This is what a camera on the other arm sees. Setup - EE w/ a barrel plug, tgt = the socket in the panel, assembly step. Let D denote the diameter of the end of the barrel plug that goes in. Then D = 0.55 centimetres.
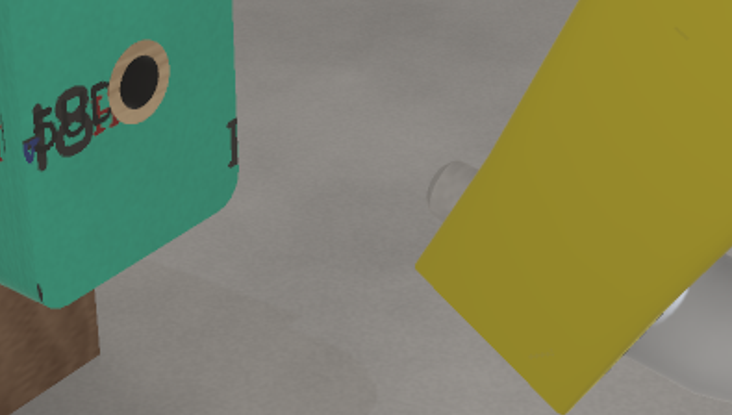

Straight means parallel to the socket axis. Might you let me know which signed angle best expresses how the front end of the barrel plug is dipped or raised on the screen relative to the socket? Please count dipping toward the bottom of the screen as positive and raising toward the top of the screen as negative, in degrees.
-7.7°

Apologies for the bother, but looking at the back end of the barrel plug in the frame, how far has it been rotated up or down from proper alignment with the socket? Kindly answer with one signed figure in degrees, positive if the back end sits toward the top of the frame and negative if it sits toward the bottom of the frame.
-7.7°

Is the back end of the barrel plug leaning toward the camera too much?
No

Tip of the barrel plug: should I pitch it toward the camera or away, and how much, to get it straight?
Away, 6.3°

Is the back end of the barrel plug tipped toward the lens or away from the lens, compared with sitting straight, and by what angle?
Away from the lens, 6.3°
